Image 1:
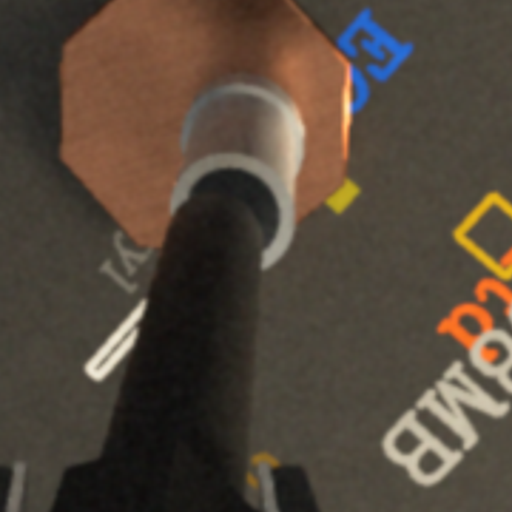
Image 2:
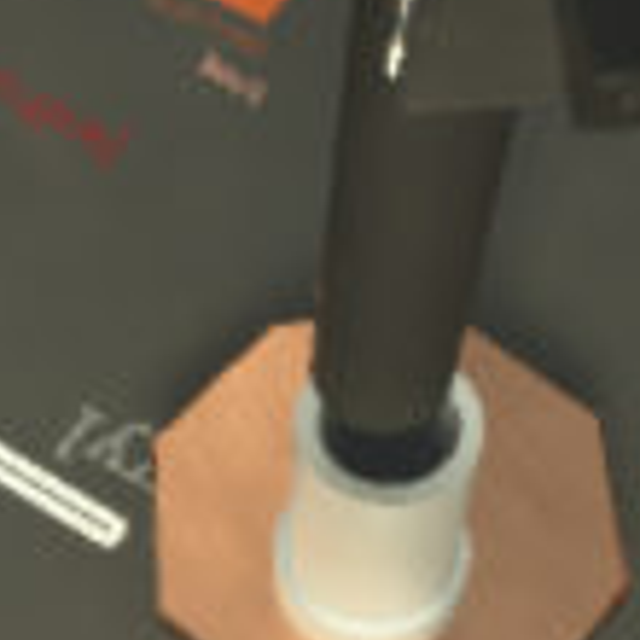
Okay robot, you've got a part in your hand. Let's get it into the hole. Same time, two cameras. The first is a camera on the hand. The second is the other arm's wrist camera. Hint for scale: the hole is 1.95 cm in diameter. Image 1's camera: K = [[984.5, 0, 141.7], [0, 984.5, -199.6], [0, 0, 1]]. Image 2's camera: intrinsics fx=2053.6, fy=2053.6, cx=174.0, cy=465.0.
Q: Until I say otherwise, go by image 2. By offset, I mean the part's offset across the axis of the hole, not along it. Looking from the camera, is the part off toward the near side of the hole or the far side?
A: Far side

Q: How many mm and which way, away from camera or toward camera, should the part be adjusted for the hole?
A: 2.4 mm toward the camera.

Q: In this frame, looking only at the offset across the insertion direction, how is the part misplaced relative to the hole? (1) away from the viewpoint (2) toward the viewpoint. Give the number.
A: 1

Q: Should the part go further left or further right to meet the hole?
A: right

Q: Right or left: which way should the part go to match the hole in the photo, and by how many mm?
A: Right, 1.8 mm

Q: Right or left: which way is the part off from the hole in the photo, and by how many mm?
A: Left, 1.8 mm

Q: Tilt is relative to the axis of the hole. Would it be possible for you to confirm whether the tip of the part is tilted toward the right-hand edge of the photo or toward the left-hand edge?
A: It is tilted toward the left-hand edge.
